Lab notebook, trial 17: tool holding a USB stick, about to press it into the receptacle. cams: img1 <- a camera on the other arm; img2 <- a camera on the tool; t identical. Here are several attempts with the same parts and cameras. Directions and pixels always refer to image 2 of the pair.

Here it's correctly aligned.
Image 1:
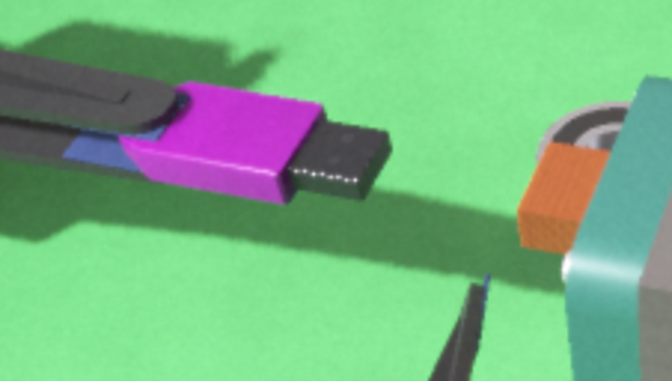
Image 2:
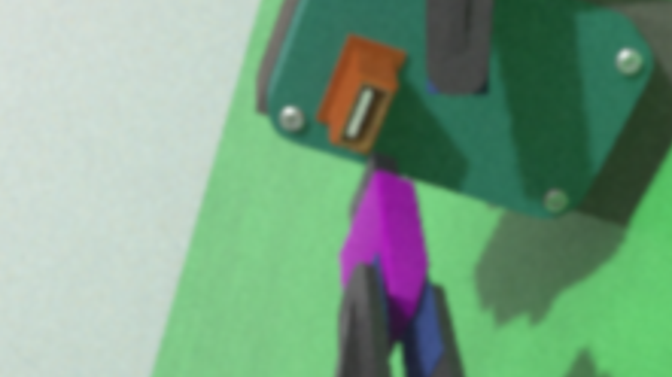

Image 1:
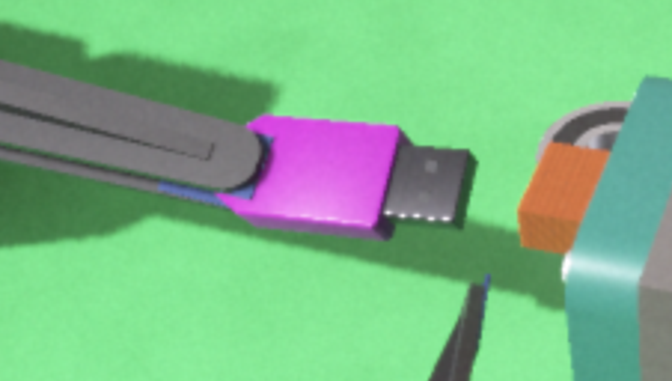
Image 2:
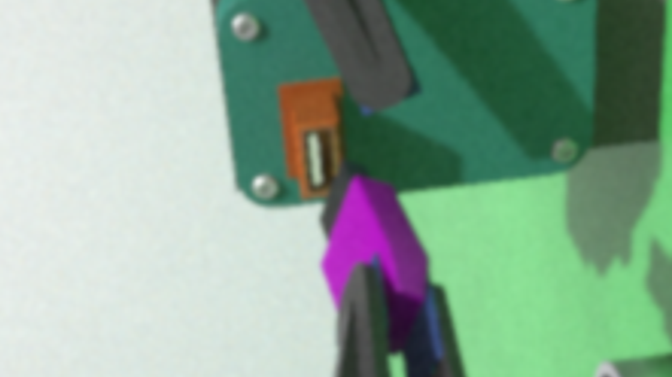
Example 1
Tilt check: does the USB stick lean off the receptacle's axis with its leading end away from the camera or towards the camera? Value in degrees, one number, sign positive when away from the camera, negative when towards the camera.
0
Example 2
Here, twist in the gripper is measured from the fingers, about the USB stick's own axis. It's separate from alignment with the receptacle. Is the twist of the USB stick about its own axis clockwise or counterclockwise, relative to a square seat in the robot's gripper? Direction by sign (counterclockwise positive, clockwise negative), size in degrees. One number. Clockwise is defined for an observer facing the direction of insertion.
0
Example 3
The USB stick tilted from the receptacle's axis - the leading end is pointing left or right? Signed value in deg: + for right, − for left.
-5
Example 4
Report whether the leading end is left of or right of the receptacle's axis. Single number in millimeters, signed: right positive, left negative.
2.5
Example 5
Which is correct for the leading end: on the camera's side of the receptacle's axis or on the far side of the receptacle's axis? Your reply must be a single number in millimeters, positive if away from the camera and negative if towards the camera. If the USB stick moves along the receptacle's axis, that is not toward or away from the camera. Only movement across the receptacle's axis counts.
0.8
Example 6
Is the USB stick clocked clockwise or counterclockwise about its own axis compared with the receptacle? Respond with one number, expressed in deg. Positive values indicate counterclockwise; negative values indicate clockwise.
-25
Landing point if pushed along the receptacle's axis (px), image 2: (334, 162)

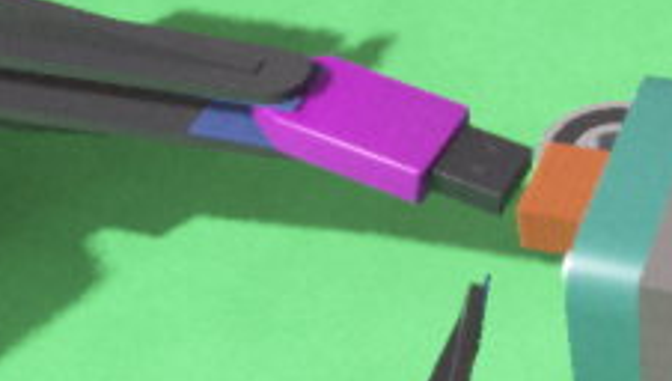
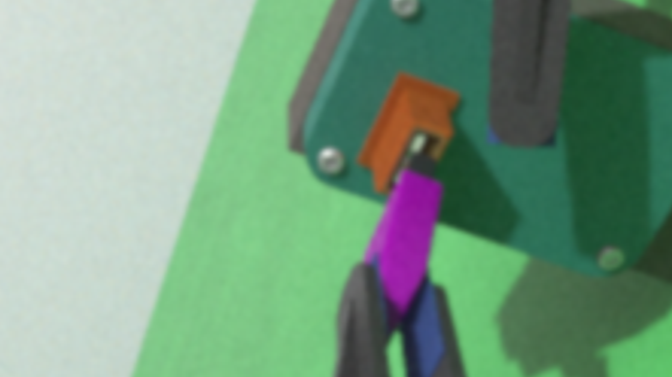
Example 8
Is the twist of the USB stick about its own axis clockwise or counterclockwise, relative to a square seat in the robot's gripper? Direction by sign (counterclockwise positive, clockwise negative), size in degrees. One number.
0
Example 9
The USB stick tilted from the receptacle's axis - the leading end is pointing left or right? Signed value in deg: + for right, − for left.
11
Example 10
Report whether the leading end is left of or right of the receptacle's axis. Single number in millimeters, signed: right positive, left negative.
-0.8
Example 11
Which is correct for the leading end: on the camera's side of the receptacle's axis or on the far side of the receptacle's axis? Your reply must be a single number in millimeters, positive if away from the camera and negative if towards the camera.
1.6
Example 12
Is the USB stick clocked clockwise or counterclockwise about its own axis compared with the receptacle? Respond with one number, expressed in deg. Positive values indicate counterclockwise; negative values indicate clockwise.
2
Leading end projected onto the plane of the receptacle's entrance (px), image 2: (410, 172)

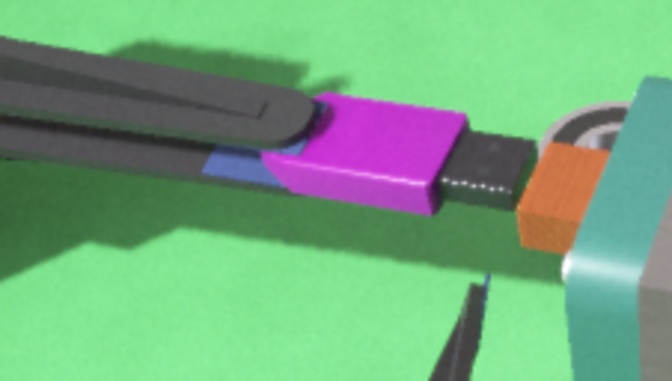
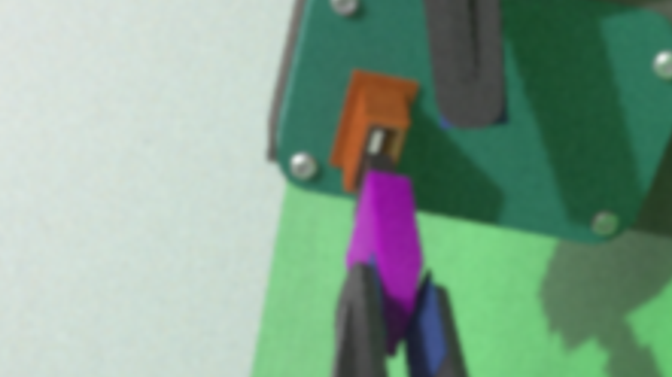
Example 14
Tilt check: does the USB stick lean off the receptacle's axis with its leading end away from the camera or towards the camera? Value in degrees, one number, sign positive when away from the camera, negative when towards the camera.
0
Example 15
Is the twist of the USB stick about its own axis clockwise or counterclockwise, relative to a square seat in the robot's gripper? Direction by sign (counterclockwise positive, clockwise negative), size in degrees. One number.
8
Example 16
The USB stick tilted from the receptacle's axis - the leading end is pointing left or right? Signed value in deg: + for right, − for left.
-1
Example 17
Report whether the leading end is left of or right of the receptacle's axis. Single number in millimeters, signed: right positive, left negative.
-1.0
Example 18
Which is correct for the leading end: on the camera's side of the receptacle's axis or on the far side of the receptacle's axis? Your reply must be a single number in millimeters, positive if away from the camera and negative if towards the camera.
3.2
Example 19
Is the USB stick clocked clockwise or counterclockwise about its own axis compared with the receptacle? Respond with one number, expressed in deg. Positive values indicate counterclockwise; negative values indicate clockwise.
0
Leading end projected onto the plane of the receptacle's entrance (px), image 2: (372, 176)

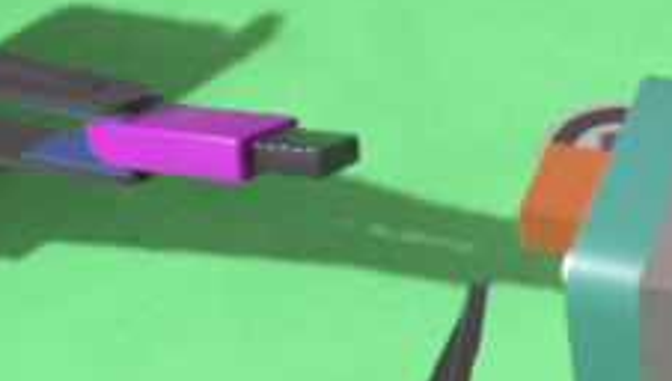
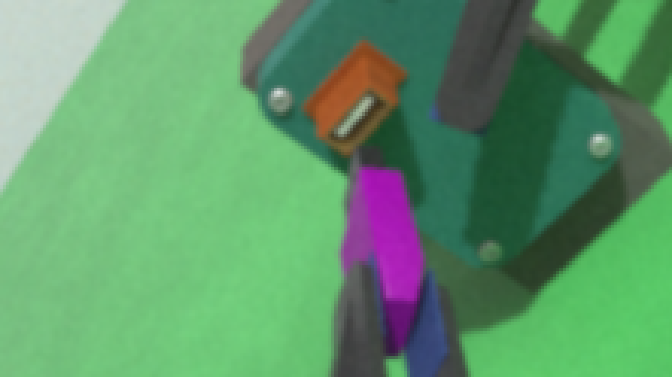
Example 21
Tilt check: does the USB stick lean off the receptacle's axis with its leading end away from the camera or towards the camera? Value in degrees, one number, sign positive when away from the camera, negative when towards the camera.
-3
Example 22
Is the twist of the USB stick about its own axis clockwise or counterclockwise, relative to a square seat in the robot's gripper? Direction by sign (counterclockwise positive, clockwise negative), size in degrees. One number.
9
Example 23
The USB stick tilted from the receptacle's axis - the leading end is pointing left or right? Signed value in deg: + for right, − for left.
-3
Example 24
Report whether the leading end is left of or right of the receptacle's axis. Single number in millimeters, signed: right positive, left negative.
-0.5
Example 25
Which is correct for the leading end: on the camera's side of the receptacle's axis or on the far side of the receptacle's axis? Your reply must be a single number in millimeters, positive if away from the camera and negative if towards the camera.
-4.5
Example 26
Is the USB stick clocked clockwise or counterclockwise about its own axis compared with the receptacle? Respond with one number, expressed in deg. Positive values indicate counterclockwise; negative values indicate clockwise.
28
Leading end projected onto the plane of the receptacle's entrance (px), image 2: (353, 100)
